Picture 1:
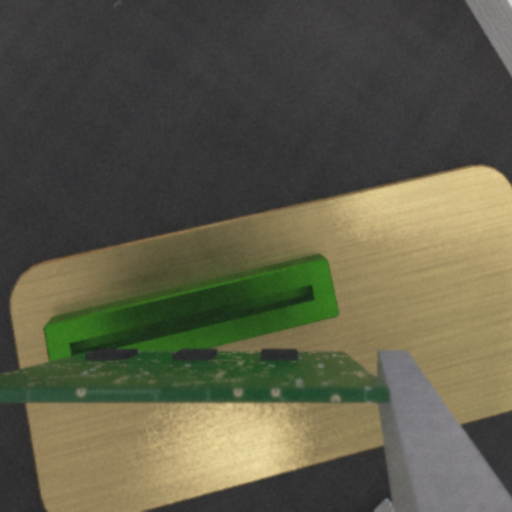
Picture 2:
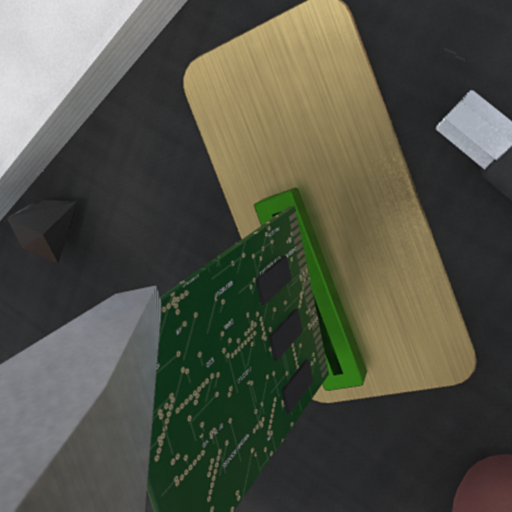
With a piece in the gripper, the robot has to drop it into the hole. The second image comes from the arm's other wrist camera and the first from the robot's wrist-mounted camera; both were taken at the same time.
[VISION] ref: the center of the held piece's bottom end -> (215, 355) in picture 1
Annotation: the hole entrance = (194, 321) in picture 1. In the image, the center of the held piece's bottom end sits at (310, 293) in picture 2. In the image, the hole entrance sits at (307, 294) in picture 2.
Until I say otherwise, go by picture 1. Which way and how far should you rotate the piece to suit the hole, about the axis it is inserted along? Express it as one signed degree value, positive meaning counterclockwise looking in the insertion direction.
+12°

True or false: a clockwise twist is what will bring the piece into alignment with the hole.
False
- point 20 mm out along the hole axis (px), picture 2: (286, 324)
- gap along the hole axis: 9.9 mm
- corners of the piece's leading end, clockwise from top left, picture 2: (290, 207), (295, 207), (329, 372), (323, 371)

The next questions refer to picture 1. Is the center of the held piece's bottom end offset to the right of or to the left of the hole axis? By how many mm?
4.1 mm right

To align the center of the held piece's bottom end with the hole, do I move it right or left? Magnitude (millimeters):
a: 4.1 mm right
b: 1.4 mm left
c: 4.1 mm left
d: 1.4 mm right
c
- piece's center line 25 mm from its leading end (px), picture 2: (260, 345)
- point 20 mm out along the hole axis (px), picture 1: (193, 349)
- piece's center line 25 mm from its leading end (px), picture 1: (202, 366)

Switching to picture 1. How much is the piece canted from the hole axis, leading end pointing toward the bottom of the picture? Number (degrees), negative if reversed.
12

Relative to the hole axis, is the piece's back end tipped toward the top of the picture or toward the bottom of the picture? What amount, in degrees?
12 degrees up
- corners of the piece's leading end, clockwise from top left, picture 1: (91, 351), (340, 351), (340, 360), (90, 360)
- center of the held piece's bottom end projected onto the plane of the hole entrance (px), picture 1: (214, 341)

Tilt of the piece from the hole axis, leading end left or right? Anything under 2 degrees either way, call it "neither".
right
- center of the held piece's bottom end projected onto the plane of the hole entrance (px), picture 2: (319, 280)

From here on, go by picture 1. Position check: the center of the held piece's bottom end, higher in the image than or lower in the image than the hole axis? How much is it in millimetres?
4.1 mm lower

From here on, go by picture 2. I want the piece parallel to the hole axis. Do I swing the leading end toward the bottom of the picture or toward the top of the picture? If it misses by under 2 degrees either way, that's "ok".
down

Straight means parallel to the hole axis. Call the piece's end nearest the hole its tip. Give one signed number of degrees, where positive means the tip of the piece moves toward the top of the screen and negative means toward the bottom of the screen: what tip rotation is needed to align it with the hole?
-8
